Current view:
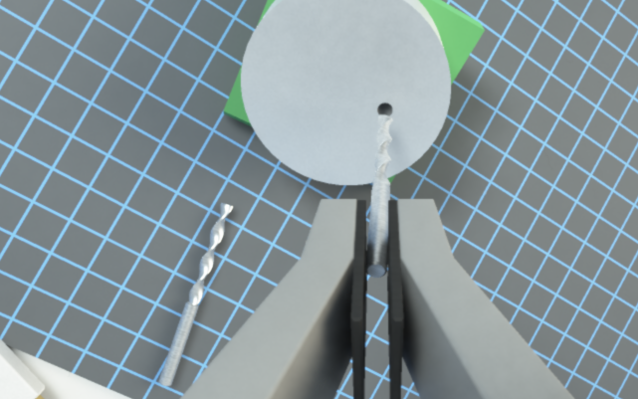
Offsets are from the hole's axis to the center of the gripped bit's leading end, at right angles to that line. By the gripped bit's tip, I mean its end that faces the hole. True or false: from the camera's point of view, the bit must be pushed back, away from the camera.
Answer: False
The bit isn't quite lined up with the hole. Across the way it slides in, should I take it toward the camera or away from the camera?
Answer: toward
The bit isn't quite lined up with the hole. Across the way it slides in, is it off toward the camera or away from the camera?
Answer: away
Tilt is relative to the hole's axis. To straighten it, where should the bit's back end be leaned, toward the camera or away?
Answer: It should be leaned toward the camera.
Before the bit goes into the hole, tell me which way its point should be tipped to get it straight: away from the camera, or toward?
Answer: Away
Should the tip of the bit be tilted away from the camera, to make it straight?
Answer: Yes
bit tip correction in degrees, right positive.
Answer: -2
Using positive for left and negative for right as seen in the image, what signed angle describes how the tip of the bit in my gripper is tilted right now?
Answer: -2°
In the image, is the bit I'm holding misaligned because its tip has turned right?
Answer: Yes
